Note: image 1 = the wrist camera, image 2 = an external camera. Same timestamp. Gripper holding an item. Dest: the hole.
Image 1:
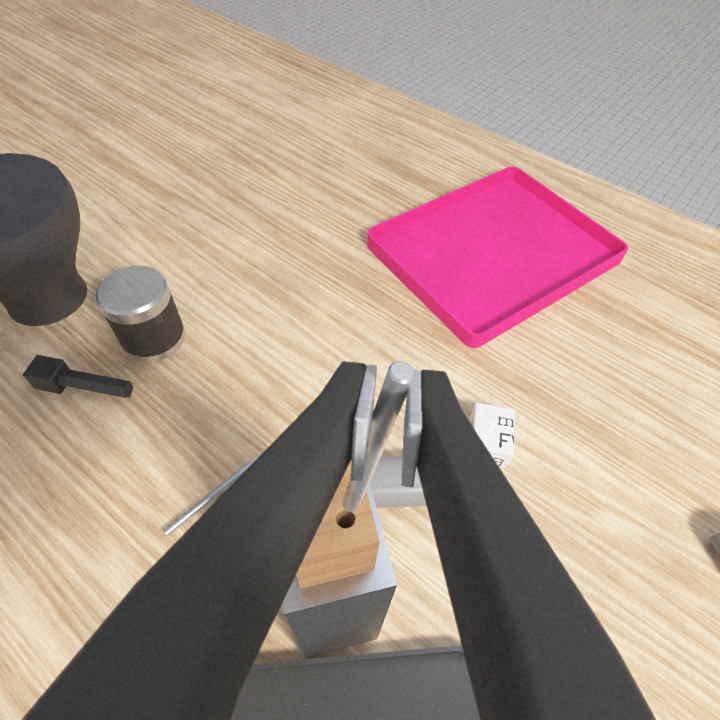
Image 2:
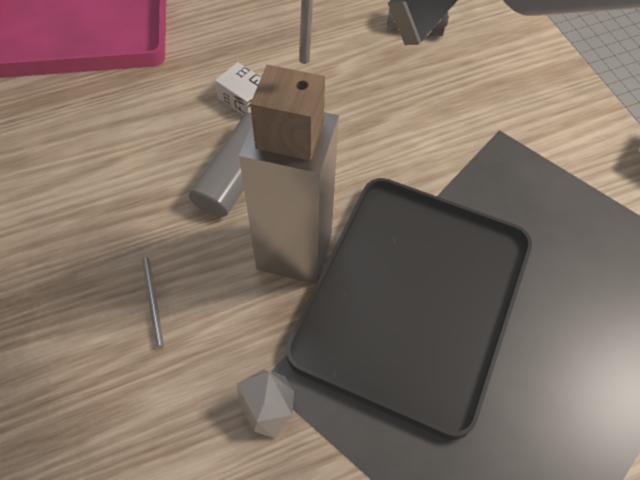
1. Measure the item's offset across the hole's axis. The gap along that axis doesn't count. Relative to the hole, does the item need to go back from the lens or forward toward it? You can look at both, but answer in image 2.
Forward toward the lens, 1 mm.
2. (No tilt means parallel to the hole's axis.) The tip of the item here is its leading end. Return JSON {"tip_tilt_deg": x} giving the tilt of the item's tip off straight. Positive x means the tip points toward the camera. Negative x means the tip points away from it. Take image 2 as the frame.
{"tip_tilt_deg": 7}
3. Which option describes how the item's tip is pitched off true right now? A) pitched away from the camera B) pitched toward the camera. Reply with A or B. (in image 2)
B
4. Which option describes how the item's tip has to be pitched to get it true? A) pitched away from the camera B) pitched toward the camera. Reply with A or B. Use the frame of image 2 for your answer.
A
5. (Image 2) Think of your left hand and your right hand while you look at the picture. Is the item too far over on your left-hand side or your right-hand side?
It's too far over on the right-hand side.
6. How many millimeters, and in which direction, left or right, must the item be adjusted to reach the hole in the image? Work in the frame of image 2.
1 mm, left
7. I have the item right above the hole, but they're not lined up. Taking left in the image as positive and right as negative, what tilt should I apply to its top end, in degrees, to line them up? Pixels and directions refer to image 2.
3°
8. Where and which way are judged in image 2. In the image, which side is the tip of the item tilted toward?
Left
